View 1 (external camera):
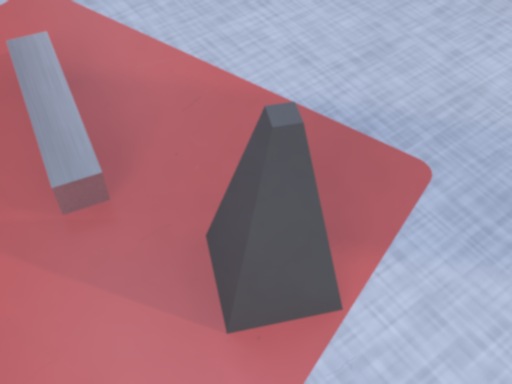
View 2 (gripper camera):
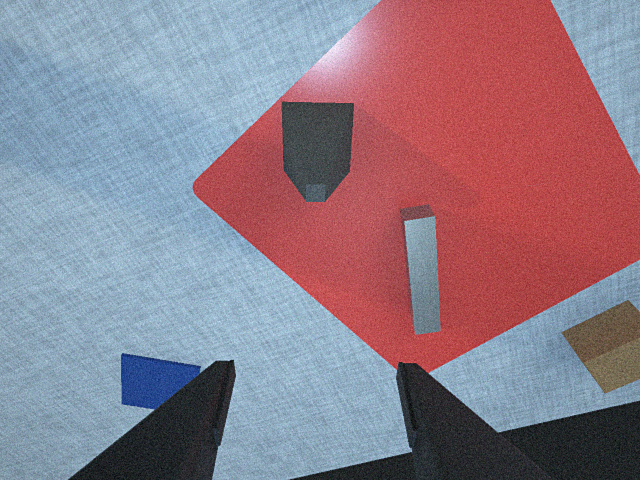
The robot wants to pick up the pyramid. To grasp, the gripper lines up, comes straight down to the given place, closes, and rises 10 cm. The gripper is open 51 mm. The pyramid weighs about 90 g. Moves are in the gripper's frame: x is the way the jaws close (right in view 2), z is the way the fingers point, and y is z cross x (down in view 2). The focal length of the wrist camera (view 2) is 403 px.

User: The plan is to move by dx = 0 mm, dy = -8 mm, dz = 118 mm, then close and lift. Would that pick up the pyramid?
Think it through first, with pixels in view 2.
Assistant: Open fingertips: [271, 188] and [363, 189]
Their height above the table: 84 mm
Way in: clear.
The fingers overlap it by 10 mm from their tips.
Width at the pads: 14 mm
Once gripped, the pads press on it about 10° from head-on.
Weight: about 90 g
Center of mass: [316, 151], 3 mm horizontally from the middle of where it's gripped
The pads can hold that.
Answer: Yes.

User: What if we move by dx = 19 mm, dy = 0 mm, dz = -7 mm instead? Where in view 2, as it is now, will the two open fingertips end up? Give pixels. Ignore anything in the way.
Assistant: [292, 387] and [462, 389]

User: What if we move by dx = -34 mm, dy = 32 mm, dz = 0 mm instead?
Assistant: [147, 427] and [290, 429]

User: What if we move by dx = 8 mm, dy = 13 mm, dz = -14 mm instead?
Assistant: [256, 435] and [425, 437]

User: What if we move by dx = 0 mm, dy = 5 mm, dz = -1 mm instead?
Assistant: [236, 381] and [395, 383]

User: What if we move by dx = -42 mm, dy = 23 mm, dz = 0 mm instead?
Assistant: [119, 411] and [267, 412]

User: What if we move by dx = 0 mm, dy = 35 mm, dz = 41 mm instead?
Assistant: [258, 349] and [372, 351]

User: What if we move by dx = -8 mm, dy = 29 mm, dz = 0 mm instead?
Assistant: [221, 424] and [366, 426]
